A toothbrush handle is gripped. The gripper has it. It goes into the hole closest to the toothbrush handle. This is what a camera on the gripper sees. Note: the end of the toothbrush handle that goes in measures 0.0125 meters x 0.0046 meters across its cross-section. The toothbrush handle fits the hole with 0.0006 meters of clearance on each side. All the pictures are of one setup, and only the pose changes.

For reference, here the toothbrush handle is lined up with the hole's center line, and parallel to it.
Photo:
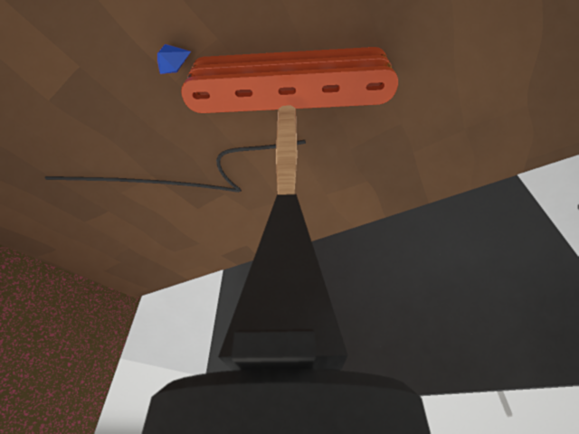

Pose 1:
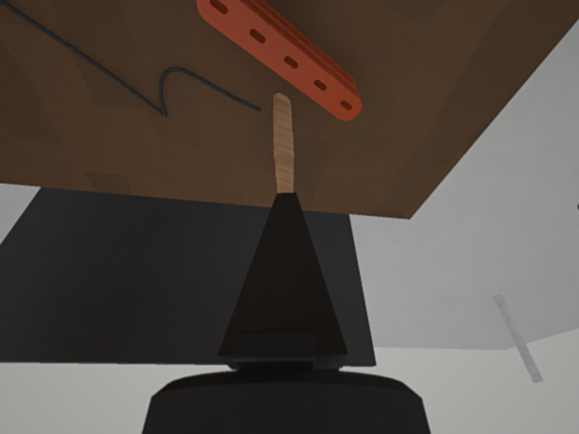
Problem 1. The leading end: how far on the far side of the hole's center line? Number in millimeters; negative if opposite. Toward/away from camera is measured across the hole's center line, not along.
-7.1
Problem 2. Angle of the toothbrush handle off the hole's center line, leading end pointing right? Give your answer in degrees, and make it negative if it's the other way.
-1
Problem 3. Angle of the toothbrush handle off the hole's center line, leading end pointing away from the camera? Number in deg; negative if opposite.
-3
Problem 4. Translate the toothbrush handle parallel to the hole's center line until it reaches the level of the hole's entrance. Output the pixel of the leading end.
[281, 53]
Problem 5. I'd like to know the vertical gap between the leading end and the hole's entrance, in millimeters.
65.3 mm

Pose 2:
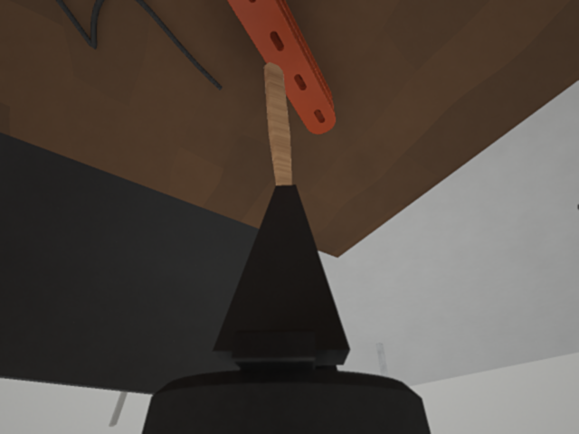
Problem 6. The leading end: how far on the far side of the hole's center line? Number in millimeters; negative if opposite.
+1.6
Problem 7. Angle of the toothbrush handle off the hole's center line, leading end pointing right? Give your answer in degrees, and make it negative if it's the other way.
-9
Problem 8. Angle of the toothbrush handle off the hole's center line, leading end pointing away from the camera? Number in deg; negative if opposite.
-15
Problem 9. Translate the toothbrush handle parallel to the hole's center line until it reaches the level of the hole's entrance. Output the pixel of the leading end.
[276, 43]
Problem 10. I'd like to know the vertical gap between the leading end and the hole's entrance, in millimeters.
39.1 mm

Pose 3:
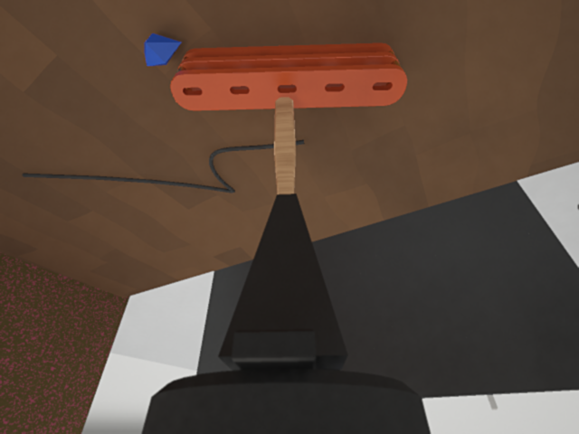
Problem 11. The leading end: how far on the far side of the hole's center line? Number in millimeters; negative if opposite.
+3.1
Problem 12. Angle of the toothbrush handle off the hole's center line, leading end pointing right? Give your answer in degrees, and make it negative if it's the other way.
-1
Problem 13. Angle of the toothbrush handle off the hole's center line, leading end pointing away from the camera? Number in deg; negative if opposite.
-2
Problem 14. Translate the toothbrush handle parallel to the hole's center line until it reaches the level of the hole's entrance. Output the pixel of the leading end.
[284, 93]
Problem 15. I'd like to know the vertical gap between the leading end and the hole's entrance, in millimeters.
7.6 mm

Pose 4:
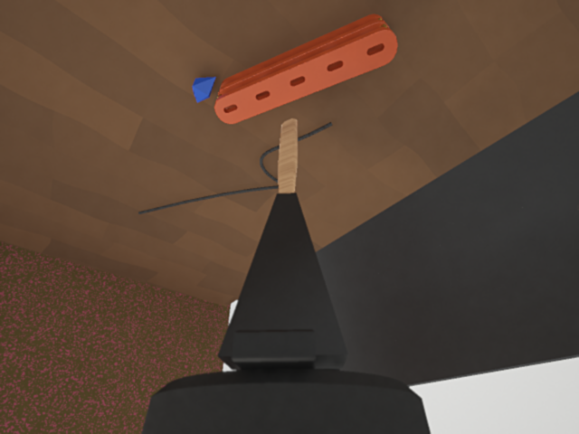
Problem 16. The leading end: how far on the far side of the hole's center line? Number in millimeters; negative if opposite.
+3.0
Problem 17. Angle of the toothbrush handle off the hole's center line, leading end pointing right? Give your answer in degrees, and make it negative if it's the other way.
+2
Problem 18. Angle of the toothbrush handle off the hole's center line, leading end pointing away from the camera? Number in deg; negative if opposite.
+5
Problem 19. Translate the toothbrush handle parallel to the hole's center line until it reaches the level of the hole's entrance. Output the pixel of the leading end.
[288, 85]
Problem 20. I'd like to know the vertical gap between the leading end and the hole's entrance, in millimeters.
57.5 mm

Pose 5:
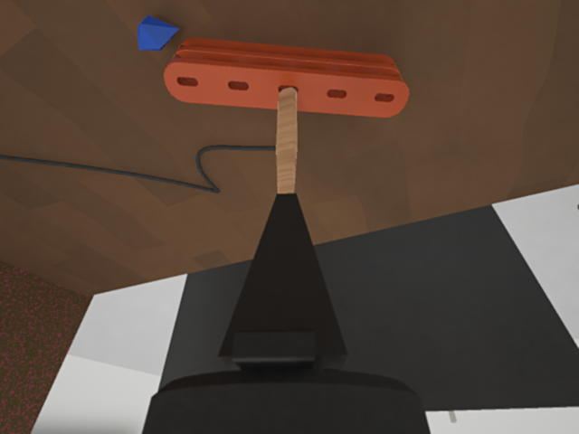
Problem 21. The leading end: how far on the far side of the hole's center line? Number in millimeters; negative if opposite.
-0.1
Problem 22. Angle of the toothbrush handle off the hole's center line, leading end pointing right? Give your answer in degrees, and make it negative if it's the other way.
0
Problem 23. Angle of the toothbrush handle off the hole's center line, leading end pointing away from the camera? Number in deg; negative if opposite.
-7
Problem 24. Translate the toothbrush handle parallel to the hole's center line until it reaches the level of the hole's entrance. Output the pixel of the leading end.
[287, 89]
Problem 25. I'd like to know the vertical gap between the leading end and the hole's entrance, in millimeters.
0.4 mm

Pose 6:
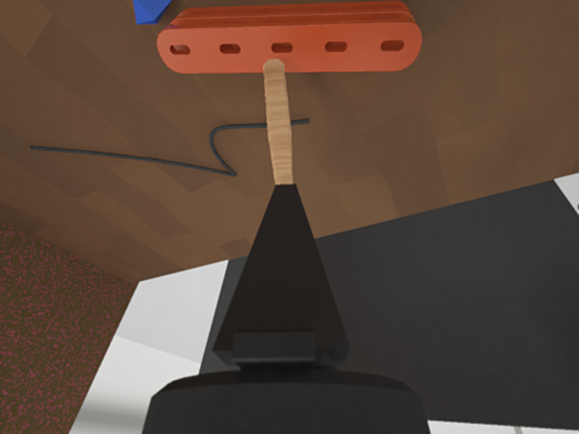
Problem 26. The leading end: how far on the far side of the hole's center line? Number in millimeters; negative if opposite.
+4.9
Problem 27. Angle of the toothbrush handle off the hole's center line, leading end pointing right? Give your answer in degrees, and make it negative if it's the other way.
-15
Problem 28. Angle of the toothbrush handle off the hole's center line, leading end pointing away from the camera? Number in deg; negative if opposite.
-12
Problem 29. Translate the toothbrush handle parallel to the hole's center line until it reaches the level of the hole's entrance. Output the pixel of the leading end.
[275, 54]
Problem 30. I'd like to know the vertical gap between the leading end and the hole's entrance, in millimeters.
10.2 mm

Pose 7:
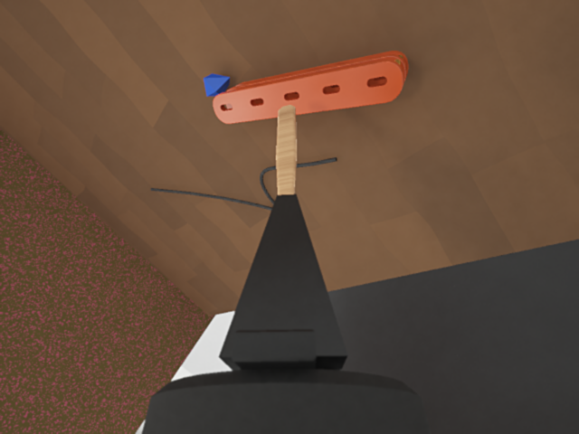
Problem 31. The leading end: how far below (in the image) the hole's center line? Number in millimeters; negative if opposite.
-2.4
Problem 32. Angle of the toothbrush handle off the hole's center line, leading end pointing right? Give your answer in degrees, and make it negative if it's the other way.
-22
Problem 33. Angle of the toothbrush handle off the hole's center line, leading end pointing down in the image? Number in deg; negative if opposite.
-11
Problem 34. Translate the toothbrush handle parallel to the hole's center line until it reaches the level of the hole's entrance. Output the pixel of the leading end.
[302, 94]
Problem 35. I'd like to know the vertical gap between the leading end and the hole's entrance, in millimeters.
31.2 mm
